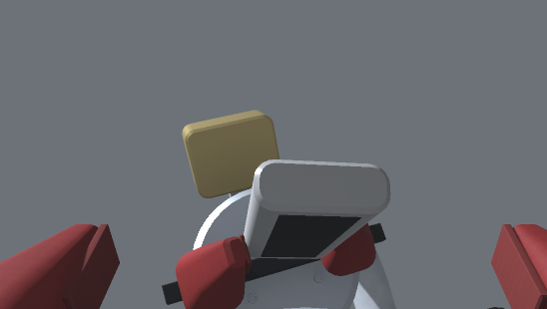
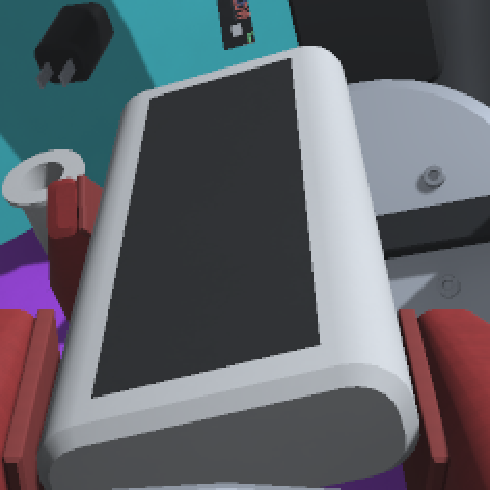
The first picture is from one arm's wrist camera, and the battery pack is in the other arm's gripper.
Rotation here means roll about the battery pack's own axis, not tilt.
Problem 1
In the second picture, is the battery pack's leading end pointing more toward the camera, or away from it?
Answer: away
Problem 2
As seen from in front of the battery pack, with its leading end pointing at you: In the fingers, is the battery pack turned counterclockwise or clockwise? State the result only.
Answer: clockwise
